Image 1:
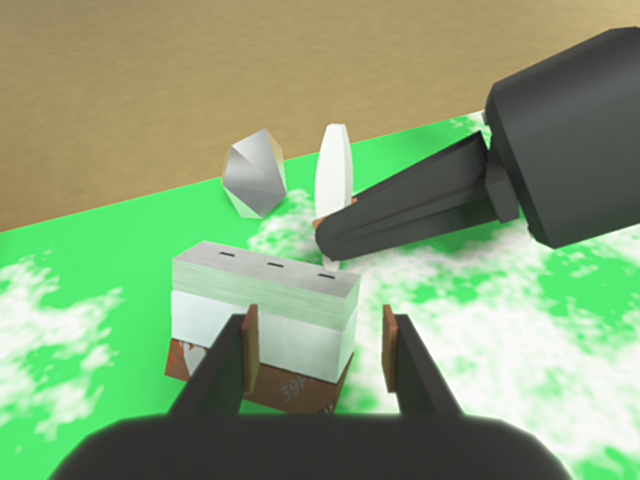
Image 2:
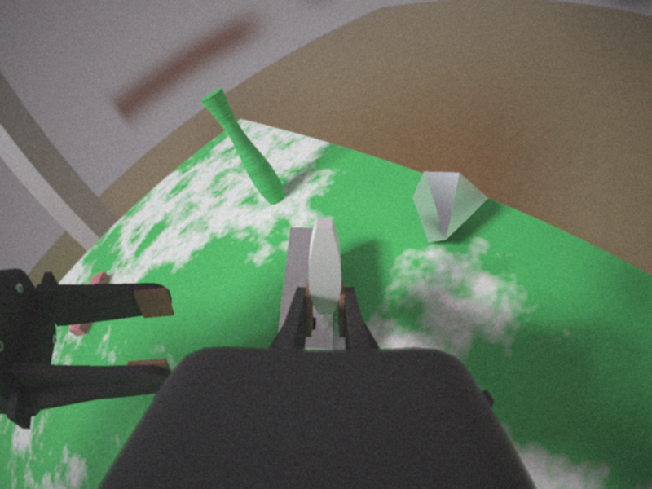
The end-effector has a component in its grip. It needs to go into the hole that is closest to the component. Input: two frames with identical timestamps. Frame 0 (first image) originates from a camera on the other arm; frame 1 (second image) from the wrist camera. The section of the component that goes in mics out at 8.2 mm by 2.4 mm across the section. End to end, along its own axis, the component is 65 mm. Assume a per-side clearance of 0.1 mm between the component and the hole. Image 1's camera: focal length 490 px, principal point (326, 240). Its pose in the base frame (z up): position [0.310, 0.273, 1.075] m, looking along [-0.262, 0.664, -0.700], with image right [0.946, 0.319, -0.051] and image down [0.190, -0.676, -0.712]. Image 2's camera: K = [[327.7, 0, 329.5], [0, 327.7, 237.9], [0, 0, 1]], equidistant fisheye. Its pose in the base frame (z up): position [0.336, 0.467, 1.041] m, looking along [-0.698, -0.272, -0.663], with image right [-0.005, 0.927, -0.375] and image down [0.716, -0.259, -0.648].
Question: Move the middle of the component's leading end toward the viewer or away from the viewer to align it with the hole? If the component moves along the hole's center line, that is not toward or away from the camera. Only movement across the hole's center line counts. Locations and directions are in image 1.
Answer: Toward
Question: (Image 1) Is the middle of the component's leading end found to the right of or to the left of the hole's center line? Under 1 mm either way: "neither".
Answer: Right
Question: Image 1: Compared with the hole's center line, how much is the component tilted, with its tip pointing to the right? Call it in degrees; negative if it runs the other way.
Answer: +4
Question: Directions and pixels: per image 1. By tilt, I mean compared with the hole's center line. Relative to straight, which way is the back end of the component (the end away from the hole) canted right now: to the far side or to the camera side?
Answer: Camera side
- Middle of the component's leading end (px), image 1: (331, 270)
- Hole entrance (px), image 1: (326, 276)
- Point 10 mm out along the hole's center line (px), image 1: (328, 255)
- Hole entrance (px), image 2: (313, 323)
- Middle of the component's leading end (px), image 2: (325, 324)
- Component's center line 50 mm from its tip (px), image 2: (324, 252)
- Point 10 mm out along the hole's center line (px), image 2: (313, 313)
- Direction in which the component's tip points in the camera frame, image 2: [0.00, 0.73, 0.68]
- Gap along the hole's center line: 0.3 mm
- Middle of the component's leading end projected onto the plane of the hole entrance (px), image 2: (325, 324)
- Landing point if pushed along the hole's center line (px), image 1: (331, 271)
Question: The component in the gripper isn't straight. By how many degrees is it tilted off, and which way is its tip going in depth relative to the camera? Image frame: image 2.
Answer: 3°, tip toward the camera
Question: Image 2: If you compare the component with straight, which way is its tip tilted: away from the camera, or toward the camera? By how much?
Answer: Toward the camera, 3 degrees
